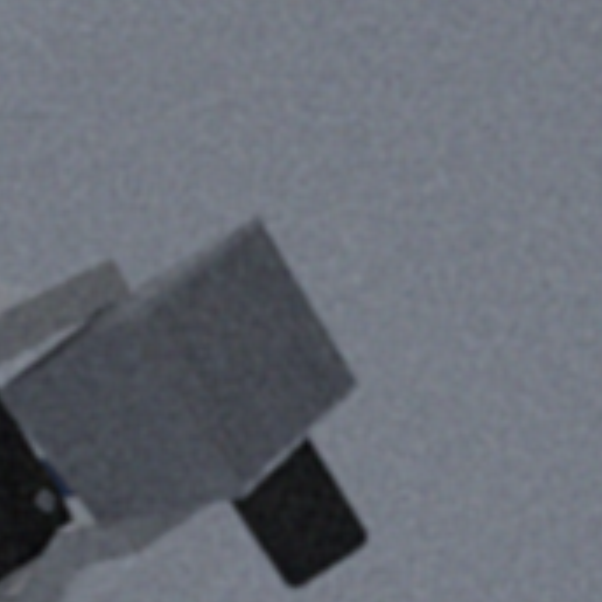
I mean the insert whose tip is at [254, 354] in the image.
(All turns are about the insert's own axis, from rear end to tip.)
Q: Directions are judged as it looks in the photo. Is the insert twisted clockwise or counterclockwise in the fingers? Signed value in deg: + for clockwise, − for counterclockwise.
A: -7.9
